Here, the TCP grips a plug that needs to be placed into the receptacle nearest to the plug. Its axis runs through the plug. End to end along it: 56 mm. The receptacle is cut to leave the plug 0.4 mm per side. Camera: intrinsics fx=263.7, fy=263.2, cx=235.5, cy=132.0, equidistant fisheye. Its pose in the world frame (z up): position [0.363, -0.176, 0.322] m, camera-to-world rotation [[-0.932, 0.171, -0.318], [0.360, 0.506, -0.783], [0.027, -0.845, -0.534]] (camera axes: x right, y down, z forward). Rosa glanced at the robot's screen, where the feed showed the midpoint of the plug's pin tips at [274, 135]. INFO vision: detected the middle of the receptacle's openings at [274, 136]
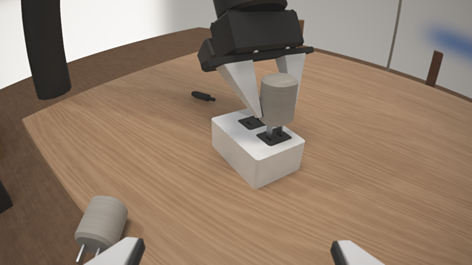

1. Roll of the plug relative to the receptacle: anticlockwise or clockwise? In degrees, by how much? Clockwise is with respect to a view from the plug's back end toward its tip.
Hard to tell from this view: somewhere between 15° clockwise and 14° anticlockwise. I'd look again from closer, or from another side.

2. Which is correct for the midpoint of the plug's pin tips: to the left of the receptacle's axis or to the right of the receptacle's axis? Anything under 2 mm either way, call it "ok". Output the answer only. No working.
ok

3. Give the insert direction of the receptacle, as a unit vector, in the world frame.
[0.00, 0.00, -1.00]
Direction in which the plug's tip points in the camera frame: [-0.03, 0.85, 0.53]
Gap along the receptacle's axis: 1.2 mm
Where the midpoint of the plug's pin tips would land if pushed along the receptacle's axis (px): [273, 136]
